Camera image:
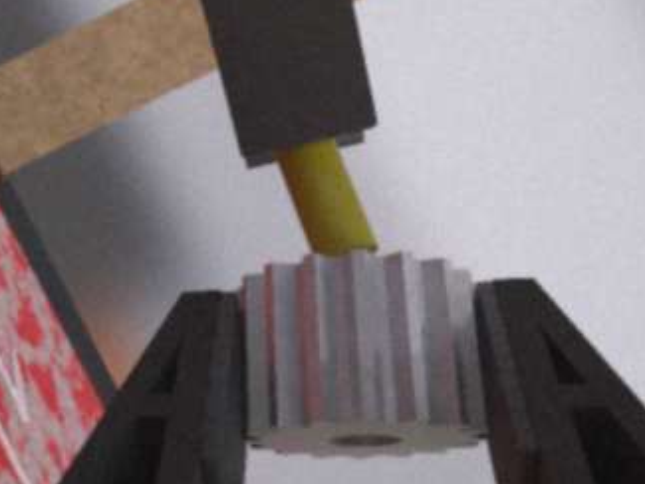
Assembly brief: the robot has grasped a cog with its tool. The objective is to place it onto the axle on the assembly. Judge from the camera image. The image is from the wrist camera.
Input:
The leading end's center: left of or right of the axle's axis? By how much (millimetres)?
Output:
Left, 0.6 mm
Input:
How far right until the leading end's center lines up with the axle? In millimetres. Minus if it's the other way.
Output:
0.6
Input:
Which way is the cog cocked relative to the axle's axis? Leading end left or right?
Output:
Right
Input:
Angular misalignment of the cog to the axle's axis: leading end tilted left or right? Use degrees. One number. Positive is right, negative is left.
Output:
17.0
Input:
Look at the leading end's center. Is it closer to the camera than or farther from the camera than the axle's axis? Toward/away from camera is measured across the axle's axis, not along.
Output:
Closer
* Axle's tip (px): (348, 258)
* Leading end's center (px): (354, 286)
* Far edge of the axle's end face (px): (351, 266)
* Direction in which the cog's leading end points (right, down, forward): [0.01, -0.89, 0.45]
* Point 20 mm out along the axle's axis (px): (409, 412)
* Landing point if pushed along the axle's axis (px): (339, 249)
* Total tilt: 17.2°
